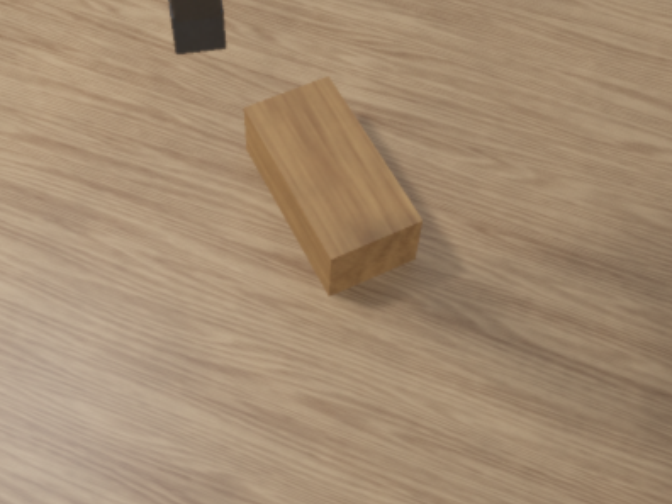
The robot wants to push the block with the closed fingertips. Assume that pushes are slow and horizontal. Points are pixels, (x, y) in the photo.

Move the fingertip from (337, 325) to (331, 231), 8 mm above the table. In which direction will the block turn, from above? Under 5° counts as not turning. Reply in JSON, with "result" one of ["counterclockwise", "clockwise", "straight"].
{"result": "straight"}
